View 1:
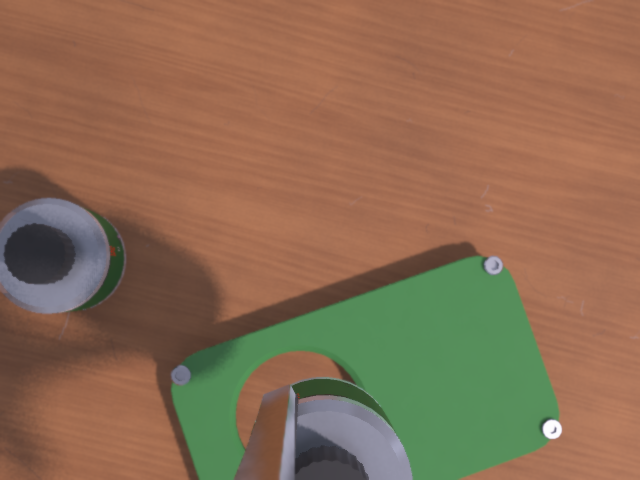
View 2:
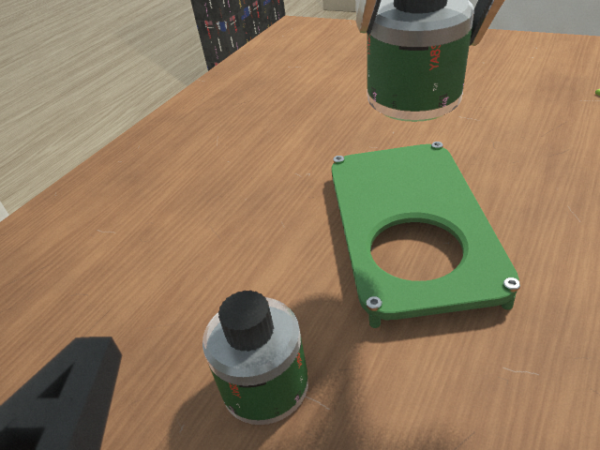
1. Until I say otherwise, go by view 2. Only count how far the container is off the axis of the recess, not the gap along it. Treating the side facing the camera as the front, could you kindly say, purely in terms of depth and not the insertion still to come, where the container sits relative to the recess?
Behind it
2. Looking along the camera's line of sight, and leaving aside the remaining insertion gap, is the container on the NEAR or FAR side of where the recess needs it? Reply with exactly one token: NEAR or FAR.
FAR
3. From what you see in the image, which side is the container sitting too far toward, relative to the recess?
The left
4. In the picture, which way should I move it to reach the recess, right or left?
right
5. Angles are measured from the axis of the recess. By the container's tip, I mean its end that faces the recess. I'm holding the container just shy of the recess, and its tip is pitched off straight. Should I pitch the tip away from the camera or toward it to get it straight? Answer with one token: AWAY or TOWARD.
TOWARD
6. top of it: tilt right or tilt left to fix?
left
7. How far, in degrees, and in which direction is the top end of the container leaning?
2° to the right
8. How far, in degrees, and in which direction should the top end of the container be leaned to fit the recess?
2° to the left
